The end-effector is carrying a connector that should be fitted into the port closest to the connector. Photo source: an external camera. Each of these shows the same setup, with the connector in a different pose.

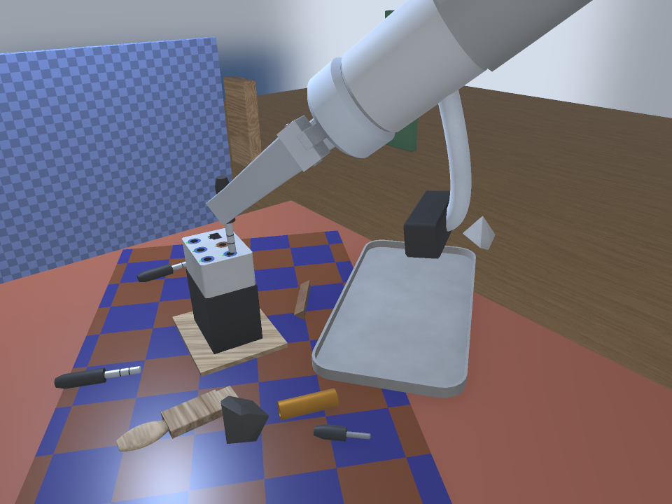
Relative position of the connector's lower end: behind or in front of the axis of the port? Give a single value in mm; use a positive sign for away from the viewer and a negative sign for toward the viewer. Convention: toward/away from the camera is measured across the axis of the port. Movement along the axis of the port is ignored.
+3
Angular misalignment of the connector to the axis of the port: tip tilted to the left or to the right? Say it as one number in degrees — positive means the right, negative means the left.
+1
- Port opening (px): [230, 253]
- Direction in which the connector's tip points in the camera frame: [0.03, 0.87, 0.49]
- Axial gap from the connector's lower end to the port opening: 0 mm

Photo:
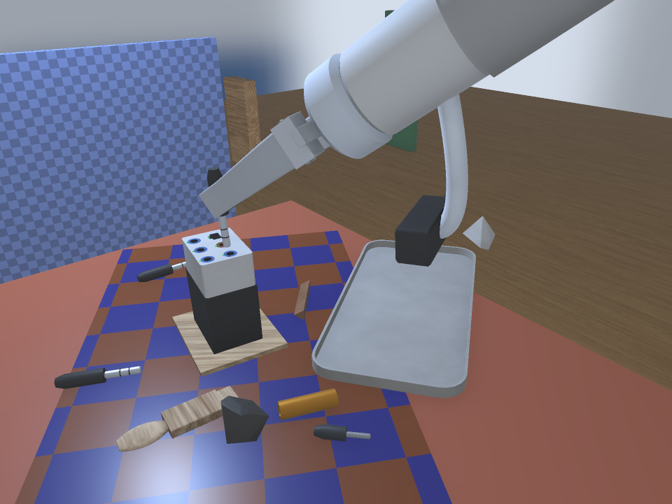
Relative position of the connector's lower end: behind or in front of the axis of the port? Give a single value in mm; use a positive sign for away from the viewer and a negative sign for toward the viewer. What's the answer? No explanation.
-3
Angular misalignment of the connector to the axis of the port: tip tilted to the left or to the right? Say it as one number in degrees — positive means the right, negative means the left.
+3
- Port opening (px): [230, 253]
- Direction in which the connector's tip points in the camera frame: [0.07, 0.89, 0.45]
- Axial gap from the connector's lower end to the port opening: 9 mm

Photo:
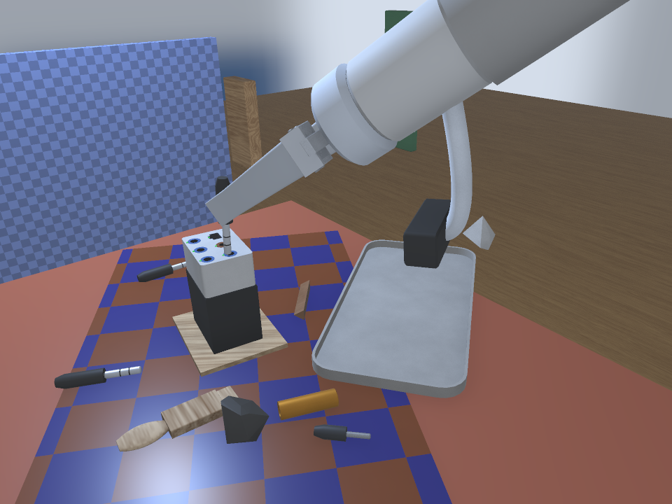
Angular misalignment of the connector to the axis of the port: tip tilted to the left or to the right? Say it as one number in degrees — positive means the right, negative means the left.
-3
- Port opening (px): [230, 253]
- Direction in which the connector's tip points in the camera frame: [-0.03, 0.89, 0.46]
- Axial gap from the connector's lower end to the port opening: 0 mm
